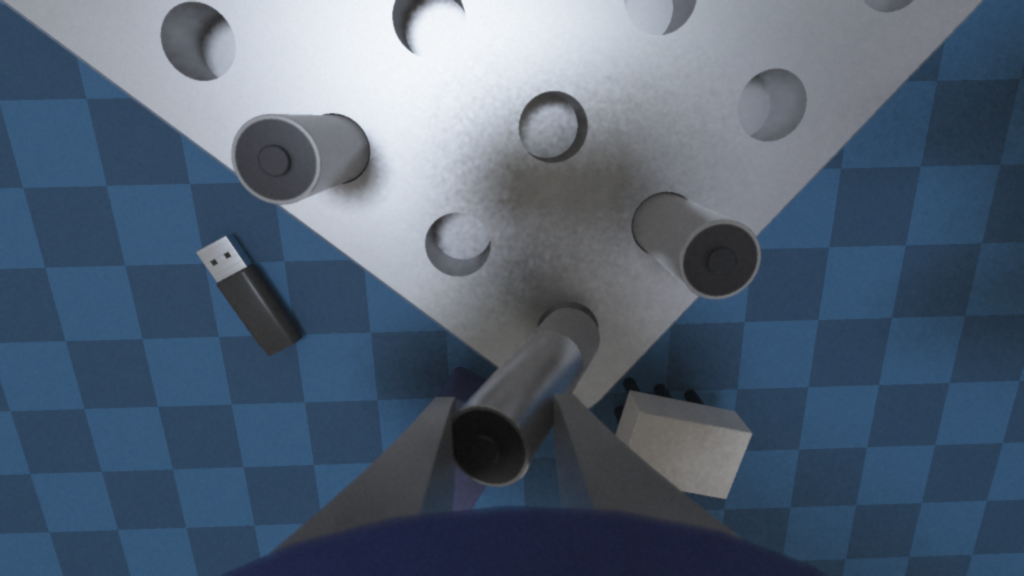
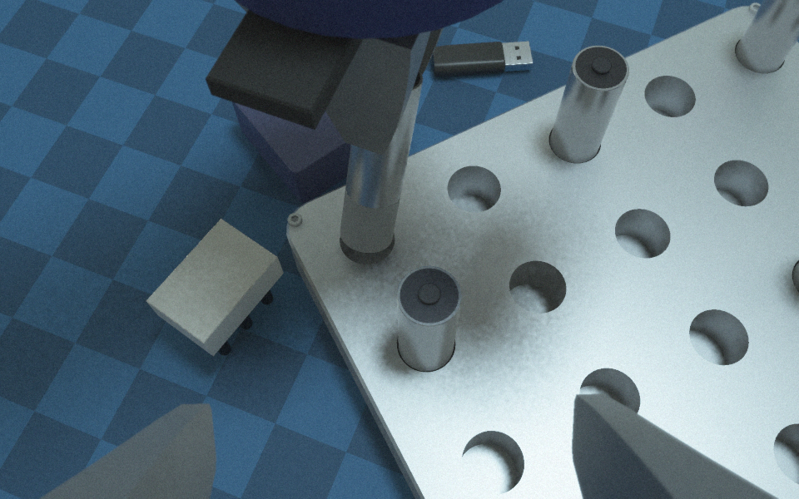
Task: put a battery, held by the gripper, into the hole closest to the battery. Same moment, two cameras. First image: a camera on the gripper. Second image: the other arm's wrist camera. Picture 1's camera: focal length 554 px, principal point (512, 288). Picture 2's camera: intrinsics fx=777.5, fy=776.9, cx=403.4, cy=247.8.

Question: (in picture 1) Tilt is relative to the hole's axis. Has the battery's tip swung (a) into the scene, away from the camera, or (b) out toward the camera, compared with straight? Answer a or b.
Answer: a

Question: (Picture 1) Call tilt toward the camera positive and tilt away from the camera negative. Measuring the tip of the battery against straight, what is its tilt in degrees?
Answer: -8°

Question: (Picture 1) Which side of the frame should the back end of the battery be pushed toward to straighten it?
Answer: Right

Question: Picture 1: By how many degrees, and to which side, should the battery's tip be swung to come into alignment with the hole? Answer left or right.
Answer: 21 degrees, left

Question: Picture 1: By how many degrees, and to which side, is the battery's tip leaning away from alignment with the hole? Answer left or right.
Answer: 21 degrees, right
